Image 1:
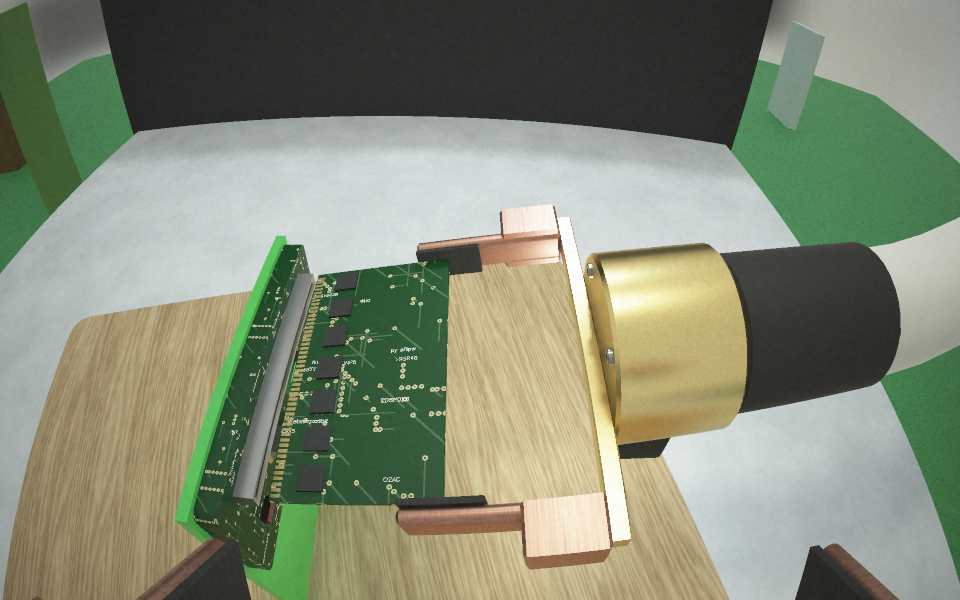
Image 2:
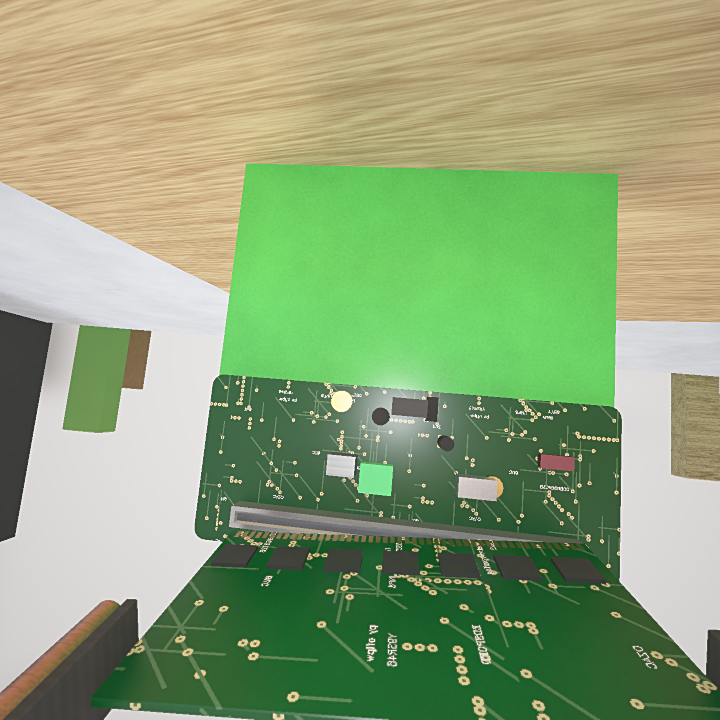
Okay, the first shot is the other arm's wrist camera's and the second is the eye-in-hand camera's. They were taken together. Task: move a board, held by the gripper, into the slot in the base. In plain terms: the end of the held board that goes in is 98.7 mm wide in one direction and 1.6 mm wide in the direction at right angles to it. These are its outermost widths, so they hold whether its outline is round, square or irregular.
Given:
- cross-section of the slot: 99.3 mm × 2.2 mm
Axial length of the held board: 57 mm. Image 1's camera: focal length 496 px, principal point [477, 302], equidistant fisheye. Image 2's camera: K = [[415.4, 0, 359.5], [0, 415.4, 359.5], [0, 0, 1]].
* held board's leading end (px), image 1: [294, 373]
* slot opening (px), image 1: [286, 372]
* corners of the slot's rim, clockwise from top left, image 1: [312, 283], [313, 286], [259, 493], [257, 490]
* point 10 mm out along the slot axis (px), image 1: [312, 373]
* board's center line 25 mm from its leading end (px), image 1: [357, 369]
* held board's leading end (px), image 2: [402, 539]
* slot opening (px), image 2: [401, 536]
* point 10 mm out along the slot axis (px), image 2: [401, 547]
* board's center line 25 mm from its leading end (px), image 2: [403, 593]
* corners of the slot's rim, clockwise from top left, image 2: [243, 514], [573, 552], [573, 561], [242, 521]
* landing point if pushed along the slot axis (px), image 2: [401, 536]
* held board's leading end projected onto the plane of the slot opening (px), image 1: [286, 373]
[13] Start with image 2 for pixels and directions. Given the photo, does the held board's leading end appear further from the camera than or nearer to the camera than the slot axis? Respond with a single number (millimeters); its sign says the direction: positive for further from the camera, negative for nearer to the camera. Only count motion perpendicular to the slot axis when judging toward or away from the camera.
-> -0.1
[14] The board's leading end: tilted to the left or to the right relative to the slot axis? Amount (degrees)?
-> 0 degrees
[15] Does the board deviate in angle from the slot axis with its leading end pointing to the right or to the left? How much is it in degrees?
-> 0 degrees
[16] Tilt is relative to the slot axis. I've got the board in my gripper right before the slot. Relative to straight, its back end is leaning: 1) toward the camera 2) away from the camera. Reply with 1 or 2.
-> 2
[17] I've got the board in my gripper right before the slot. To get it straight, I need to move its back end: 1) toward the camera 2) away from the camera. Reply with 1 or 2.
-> 1
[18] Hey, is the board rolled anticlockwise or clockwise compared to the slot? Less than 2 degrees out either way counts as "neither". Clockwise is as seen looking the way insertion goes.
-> anticlockwise
